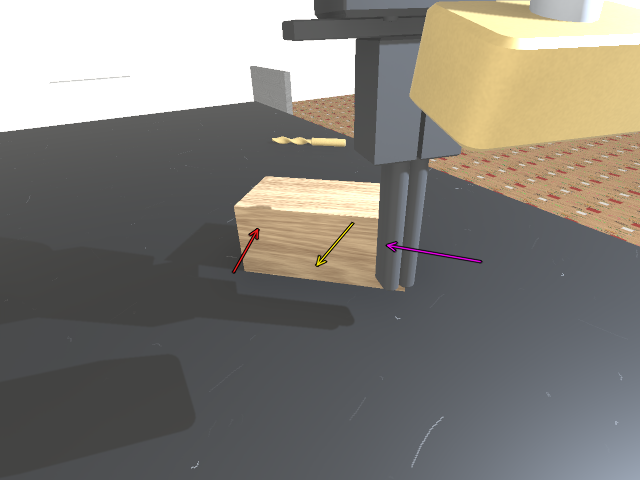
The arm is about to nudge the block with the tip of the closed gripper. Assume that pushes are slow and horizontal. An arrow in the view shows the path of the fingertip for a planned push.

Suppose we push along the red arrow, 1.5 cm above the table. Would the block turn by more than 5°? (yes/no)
yes

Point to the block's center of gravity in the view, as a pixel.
[329, 228]
